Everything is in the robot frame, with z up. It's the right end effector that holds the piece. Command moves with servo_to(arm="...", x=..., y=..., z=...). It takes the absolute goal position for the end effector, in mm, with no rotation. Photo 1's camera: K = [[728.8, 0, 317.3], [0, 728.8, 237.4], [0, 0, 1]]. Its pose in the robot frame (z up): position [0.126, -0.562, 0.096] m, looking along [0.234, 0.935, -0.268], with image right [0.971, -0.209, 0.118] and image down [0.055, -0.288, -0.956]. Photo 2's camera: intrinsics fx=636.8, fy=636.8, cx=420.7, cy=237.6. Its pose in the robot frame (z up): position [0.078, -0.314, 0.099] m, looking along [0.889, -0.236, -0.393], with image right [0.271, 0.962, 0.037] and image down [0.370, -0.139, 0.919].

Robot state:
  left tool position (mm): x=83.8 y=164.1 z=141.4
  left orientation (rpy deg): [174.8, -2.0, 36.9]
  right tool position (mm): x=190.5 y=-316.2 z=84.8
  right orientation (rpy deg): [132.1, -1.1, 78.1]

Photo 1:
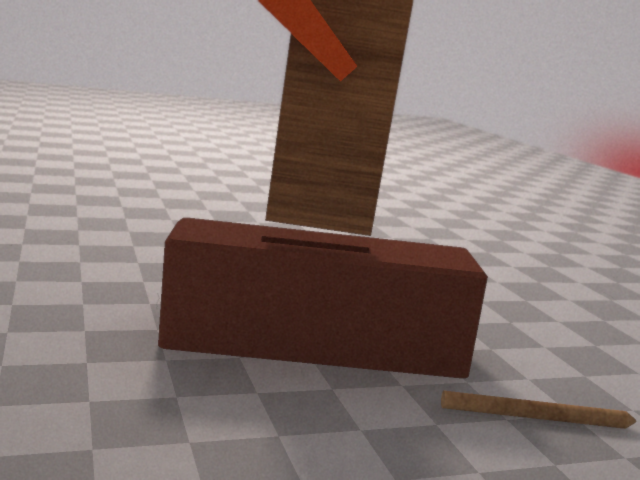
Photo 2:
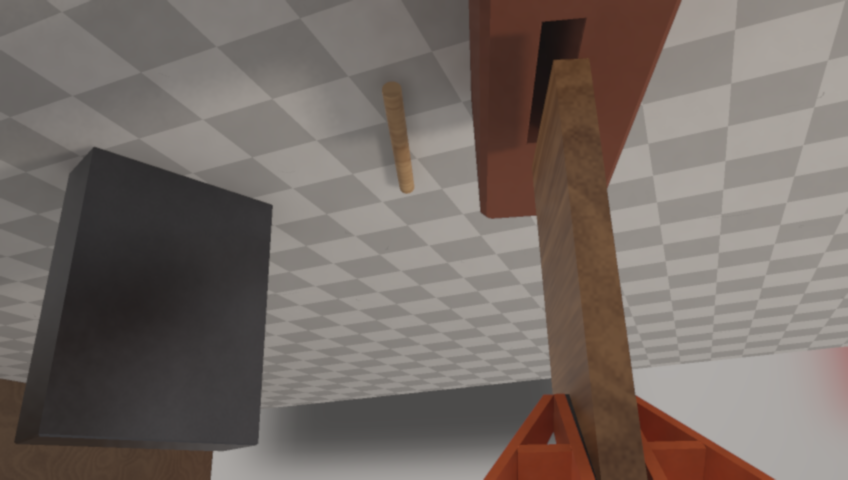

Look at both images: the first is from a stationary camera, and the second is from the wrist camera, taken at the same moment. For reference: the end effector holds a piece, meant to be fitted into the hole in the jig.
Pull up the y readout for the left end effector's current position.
164.1

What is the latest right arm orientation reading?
[132.1, -1.1, 78.1]
